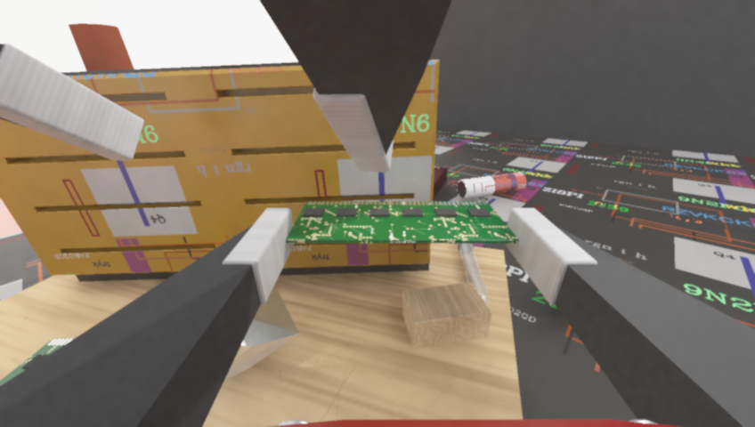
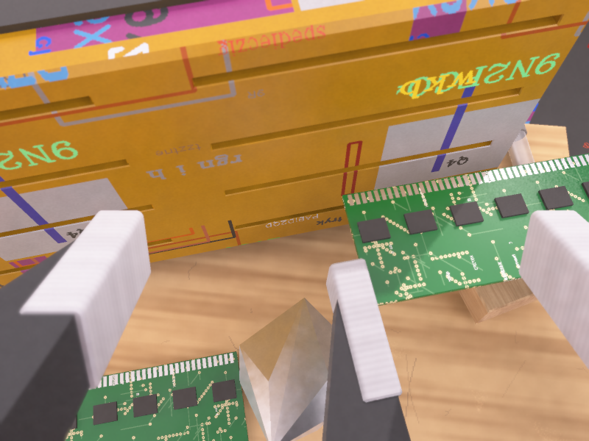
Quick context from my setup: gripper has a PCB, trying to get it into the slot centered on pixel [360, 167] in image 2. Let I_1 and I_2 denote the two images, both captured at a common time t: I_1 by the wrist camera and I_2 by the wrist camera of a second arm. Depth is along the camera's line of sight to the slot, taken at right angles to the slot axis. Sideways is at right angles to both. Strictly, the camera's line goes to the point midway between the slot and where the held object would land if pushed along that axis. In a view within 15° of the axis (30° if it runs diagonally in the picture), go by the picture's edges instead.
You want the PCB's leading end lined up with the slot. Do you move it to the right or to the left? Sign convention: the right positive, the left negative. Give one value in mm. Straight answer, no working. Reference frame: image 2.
-32
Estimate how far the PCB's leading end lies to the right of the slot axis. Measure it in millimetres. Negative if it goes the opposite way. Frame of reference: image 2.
+32
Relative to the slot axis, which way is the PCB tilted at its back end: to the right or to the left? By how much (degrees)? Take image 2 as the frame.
0°
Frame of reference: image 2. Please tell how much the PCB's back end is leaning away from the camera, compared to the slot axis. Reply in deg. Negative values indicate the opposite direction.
0
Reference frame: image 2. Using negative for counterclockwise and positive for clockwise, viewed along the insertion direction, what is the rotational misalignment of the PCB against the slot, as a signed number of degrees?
+2°
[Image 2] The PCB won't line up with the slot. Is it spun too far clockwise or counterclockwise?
It's spun 2° too far clockwise.
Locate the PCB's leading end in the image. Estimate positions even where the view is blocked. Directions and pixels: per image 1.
x=396, y=202
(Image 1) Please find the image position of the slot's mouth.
x=329, y=199
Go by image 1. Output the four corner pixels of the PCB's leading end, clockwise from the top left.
x=310, y=201, x=482, y=201, x=482, y=204, x=311, y=204
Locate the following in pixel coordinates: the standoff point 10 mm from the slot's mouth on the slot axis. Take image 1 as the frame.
x=325, y=207
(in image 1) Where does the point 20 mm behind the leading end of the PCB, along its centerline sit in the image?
x=399, y=222
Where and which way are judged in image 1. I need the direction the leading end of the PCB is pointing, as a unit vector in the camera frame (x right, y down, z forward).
[0.00, -0.44, 0.90]
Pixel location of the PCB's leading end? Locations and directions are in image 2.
x=475, y=173
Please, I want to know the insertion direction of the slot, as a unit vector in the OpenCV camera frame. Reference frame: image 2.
[-0.20, -0.88, 0.43]
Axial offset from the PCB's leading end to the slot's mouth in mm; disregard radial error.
10 mm
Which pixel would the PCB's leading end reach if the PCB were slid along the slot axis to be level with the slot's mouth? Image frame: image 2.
x=464, y=146
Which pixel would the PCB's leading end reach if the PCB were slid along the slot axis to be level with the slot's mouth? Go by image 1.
x=395, y=194
